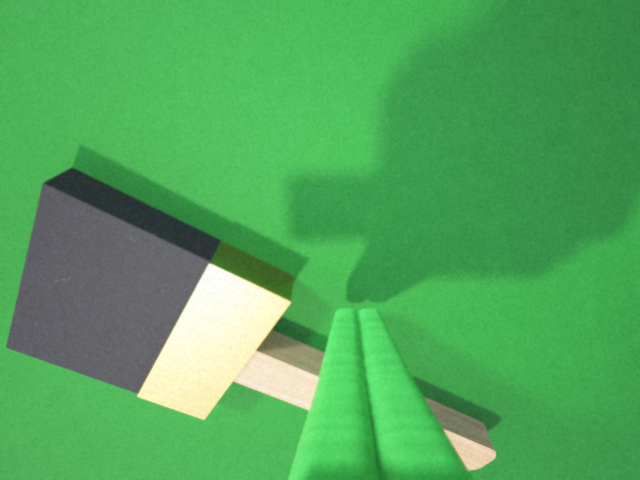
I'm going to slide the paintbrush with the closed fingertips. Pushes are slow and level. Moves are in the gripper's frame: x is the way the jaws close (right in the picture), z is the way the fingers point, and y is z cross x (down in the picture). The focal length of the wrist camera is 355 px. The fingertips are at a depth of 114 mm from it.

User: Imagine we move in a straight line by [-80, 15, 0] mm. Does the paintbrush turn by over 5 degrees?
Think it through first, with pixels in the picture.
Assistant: The push goes from [357, 319] to [123, 353].
In the picture, it goes mostly left.
The center of mass is at [234, 348]. Projected to the push's height, it's at [233, 354].
The push's line passes above the center of mass.
Pushing left, above the center of mass, turns it counterclockwise.
Answer: Yes.
